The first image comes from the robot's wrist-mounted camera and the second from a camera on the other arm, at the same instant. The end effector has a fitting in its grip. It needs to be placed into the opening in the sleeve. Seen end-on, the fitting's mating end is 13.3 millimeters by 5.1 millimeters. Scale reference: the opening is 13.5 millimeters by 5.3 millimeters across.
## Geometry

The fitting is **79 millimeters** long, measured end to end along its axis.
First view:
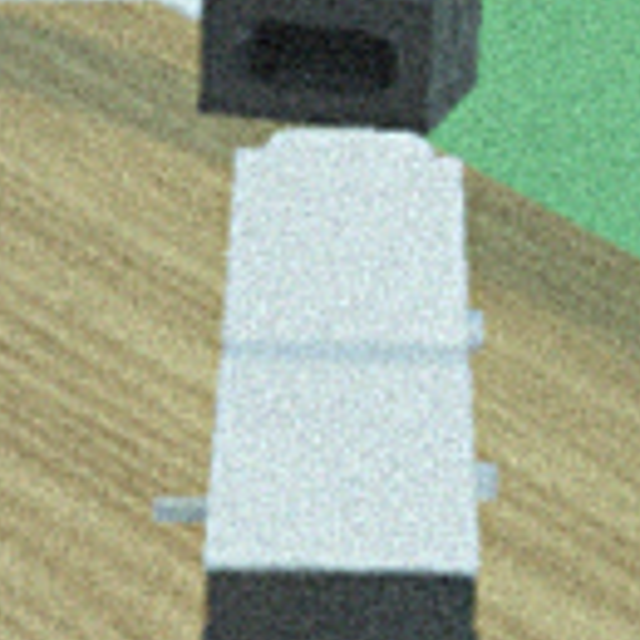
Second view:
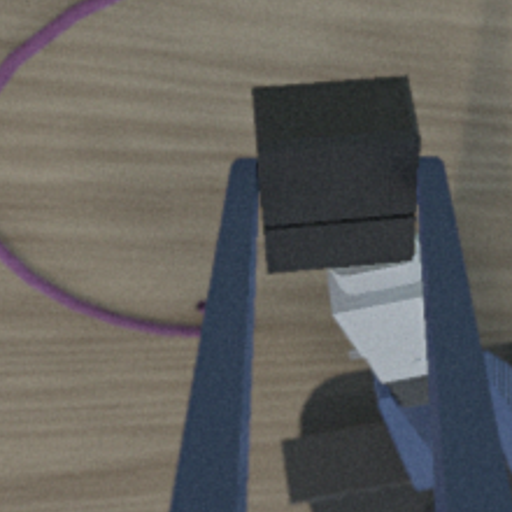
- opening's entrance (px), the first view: [314, 59]
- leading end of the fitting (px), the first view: [349, 159]
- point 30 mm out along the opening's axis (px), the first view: [213, 137]
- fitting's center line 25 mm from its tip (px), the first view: [345, 339]
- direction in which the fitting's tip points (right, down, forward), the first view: [-0.03, -0.66, 0.75]
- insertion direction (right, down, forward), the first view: [0.18, -0.41, 0.90]
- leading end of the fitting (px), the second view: [372, 254]
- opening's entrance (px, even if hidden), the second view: [336, 235]
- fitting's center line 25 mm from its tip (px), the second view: [398, 307]
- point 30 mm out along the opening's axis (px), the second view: [337, 359]
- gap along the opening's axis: 11.4 mm
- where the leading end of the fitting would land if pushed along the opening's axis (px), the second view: [374, 202]
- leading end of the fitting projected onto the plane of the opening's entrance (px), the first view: [380, 129]
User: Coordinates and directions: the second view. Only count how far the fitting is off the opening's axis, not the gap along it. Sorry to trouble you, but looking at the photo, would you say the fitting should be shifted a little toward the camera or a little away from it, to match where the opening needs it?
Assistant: toward
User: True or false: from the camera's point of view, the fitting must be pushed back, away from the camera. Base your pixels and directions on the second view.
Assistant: False
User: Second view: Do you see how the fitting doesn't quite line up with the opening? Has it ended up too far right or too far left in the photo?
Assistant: It's ended up too far right.
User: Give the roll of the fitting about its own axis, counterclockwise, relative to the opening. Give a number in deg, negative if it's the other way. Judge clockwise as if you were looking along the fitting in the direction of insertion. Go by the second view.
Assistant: 0
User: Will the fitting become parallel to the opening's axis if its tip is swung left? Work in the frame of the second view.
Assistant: no
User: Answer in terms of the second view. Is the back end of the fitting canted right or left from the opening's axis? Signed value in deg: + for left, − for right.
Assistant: -10
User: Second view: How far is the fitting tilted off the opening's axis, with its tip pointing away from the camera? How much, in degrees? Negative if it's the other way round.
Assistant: -18
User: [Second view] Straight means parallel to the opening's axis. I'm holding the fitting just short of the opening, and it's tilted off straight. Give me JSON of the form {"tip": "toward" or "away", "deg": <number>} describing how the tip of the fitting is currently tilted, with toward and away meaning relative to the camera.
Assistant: {"tip": "toward", "deg": 18}
